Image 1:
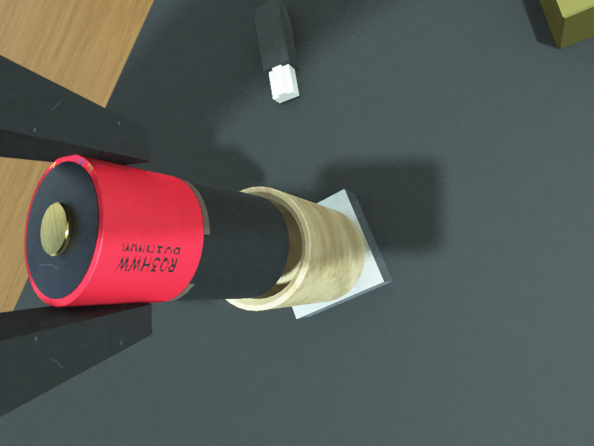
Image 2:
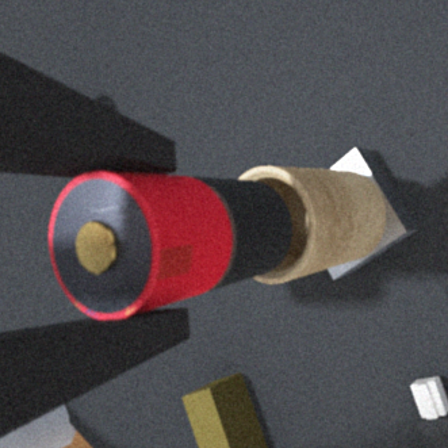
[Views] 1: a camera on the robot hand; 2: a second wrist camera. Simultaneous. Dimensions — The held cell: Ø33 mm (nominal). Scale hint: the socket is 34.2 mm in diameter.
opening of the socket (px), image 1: (253, 247)
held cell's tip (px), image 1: (248, 246)
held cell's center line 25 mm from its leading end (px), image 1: (188, 240)
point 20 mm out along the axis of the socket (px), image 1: (218, 244)
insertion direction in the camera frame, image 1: [0.44, 0.10, 0.89]
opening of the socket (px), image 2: (265, 225)
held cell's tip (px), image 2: (250, 228)
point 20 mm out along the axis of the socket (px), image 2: (224, 230)
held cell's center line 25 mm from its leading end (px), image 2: (203, 234)
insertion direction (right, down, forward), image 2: [0.53, -0.09, 0.84]
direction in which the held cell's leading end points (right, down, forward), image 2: [0.39, -0.08, 0.92]
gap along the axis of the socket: 6.1 mm
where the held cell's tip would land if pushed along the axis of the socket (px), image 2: (261, 226)
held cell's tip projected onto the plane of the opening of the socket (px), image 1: (258, 247)

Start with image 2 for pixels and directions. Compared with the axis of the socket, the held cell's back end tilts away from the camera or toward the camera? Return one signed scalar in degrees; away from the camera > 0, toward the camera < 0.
-10

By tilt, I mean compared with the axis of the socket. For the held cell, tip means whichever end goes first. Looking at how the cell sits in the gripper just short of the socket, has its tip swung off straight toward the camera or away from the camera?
Its tip has swung 10° away from the camera.

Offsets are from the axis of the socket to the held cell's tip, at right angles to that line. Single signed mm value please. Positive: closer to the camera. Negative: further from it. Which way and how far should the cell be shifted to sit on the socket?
1.9

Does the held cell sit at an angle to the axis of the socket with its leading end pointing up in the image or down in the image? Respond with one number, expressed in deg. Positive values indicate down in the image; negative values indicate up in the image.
0

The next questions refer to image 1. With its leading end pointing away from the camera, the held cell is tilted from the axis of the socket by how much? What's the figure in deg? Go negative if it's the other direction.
-9
